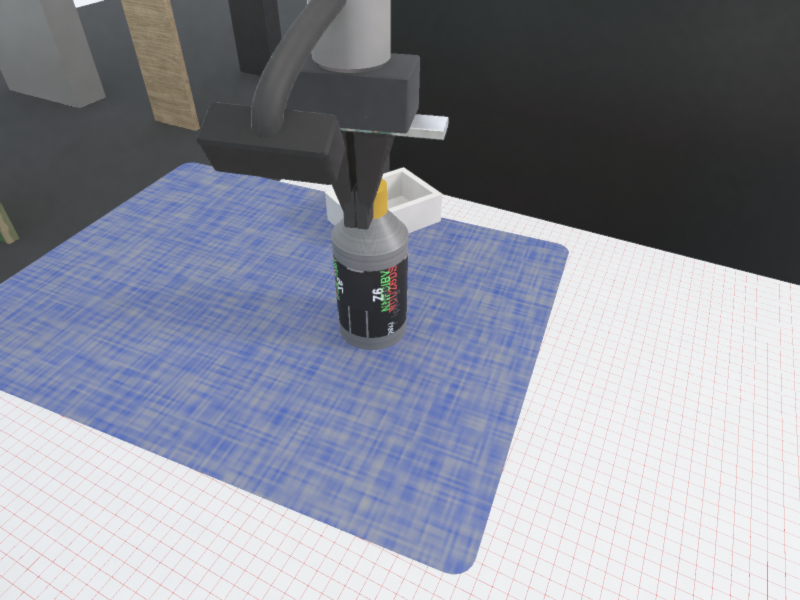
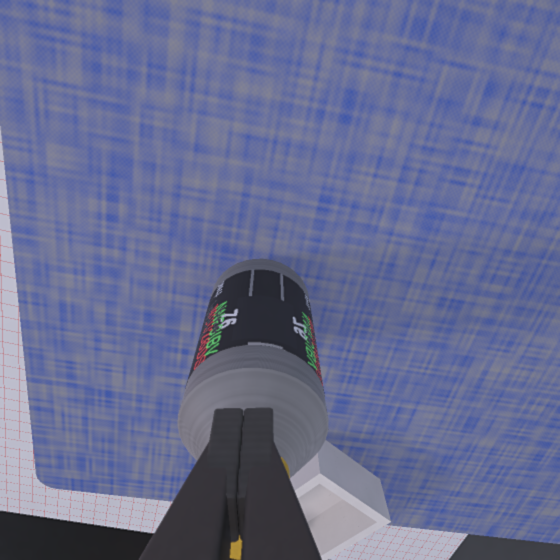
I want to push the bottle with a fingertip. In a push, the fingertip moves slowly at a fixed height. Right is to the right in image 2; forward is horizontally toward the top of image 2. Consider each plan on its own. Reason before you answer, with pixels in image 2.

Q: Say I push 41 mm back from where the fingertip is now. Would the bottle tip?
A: Center of mass: (256, 363)
Path: (245, 429) to (250, 515)
The push is 132 mm up, and the edge of the base is 31 mm past the center of mass.
Tipping takes table friction over about 0.2, and most tables have more.
Answer: Yes

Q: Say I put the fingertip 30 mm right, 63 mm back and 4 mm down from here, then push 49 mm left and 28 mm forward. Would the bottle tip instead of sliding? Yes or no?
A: Center of mass: (256, 363)
Path: (329, 539) to (197, 493)
The push is 127 mm up, and the edge of the base is 31 mm past the center of mass.
Tipping takes table friction over about 0.2, and most tables have more.
Answer: Yes

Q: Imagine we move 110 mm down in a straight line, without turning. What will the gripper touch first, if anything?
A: Path of the gripper's tip: (245, 429) to (257, 273)
Height above the table: 132 mm to 22 mm
After 21 mm, a finger hits the bottle at (244, 404).
Answer: The bottle
